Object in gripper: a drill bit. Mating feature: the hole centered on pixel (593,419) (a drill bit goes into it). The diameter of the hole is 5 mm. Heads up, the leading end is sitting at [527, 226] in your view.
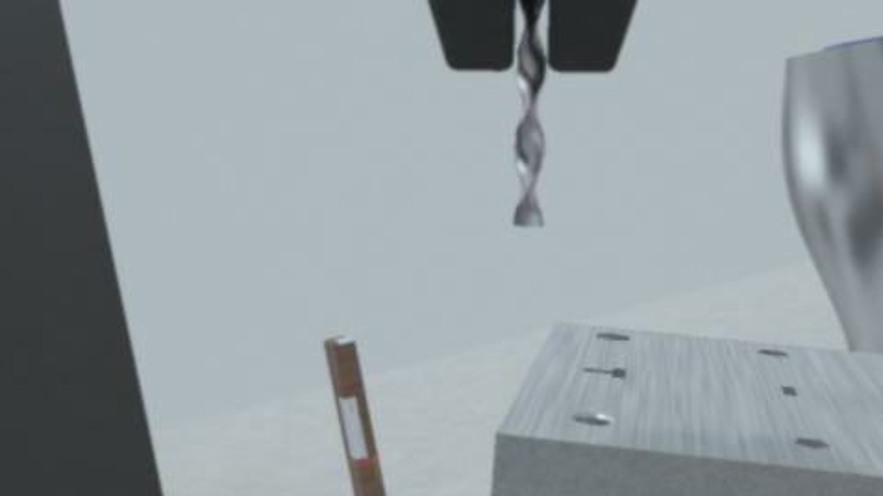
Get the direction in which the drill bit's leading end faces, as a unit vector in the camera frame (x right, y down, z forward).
[-0.02, 1.00, 0.05]

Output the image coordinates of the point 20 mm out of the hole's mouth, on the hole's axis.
[605, 268]

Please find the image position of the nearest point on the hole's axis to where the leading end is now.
[609, 222]

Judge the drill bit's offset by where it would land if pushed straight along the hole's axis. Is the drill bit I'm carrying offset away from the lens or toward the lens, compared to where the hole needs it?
It's offset toward the lens.

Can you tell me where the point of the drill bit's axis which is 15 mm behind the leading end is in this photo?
[530, 99]

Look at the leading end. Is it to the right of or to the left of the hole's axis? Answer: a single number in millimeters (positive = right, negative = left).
-10.0

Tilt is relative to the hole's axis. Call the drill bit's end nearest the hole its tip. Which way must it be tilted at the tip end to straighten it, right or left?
left

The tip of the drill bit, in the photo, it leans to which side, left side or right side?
right

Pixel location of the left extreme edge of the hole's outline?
[574, 417]

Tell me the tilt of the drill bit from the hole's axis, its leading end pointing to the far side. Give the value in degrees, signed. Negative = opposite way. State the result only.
-2

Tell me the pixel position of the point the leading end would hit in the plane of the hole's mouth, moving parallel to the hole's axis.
[511, 439]

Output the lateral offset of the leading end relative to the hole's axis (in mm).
16.2
